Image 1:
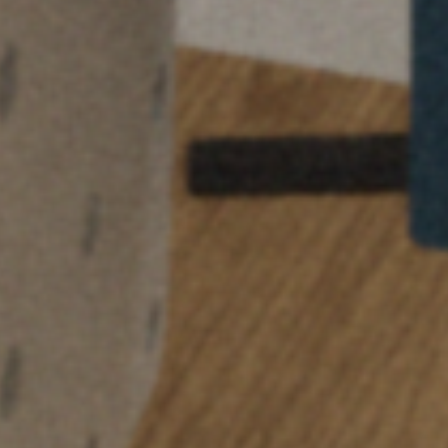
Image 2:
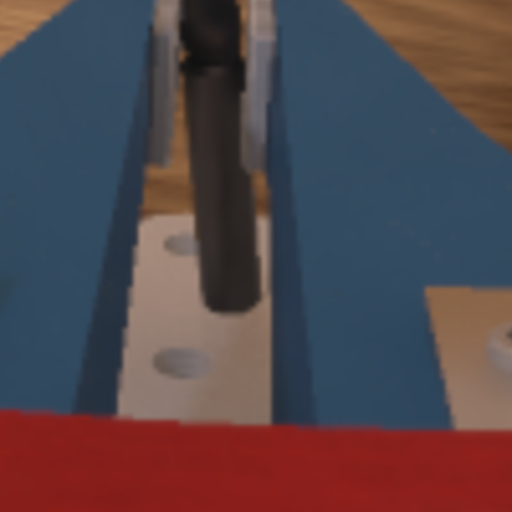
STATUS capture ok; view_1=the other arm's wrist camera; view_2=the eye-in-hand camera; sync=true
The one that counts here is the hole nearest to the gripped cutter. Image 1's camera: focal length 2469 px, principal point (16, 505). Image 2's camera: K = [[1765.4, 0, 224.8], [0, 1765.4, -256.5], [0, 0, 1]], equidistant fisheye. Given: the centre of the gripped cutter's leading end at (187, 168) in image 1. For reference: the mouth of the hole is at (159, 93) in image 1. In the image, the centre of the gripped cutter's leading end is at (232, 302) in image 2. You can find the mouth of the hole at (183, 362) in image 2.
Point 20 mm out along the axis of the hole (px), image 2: (191, 201)
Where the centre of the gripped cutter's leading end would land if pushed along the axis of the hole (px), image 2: (230, 338)
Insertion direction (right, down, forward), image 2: [-0.05, 0.99, 0.15]
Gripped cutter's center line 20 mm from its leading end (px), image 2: (219, 150)
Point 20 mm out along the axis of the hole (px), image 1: (331, 114)

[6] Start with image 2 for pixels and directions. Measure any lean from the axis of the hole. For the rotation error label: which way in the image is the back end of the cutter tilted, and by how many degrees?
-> Left, 7°

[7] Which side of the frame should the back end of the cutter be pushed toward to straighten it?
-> Right
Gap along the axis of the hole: 5 mm
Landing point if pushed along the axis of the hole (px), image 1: (147, 163)
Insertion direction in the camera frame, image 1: [-0.96, -0.15, 0.22]

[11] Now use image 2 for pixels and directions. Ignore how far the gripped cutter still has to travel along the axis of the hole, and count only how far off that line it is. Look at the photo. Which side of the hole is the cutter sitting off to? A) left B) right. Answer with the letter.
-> B

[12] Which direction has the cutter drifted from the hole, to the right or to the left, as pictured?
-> It has drifted to the right.

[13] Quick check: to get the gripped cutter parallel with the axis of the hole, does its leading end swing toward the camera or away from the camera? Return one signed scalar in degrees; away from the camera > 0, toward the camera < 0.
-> -6

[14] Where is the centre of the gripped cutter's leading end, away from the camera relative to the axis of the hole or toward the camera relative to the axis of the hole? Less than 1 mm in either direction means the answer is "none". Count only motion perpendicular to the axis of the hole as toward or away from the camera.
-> Away

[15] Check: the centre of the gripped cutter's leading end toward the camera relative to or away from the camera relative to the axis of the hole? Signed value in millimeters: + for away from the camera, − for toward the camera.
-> 6
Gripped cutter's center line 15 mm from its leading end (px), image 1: (318, 165)
